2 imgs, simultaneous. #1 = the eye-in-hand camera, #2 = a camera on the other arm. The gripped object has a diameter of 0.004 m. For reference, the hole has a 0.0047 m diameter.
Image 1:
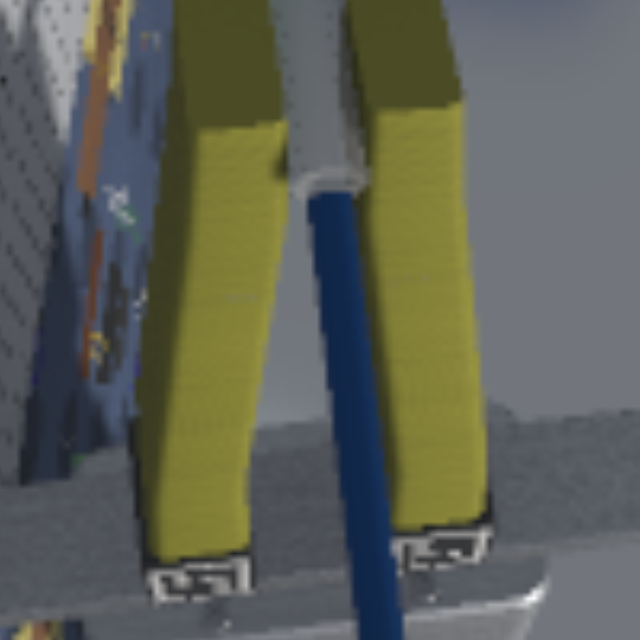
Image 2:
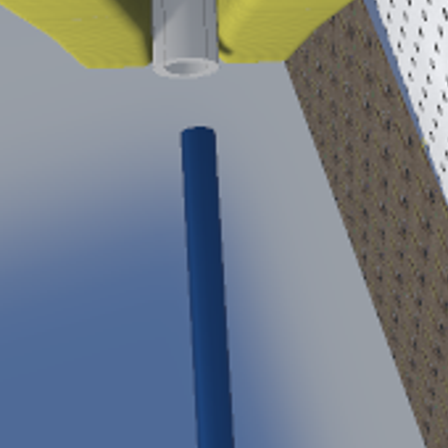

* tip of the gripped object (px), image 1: (329, 197)
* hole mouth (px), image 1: (329, 185)
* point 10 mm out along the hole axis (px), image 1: (344, 283)
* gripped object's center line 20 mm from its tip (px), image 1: (355, 423)
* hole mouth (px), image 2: (186, 68)
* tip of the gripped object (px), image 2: (197, 133)
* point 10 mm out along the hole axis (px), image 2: (189, 157)
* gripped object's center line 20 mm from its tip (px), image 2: (207, 301)
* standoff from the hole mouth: 5 mm
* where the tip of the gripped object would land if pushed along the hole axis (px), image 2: (196, 90)
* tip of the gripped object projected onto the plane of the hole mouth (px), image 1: (321, 146)

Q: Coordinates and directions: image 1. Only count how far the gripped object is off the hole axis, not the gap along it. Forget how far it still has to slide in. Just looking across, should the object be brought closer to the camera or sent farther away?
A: farther away

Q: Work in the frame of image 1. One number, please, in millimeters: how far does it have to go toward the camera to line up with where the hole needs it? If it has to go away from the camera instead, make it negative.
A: -9 mm

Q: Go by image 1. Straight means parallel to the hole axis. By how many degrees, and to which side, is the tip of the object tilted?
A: 2° to the right

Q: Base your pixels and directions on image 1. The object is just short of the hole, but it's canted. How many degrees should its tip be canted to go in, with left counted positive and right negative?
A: +2°

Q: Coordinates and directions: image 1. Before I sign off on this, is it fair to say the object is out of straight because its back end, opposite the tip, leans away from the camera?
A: Yes

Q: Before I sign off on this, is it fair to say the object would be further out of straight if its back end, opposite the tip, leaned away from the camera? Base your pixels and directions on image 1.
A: Yes

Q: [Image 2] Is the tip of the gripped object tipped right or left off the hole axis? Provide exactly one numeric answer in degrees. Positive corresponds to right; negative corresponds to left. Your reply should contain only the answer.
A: -1
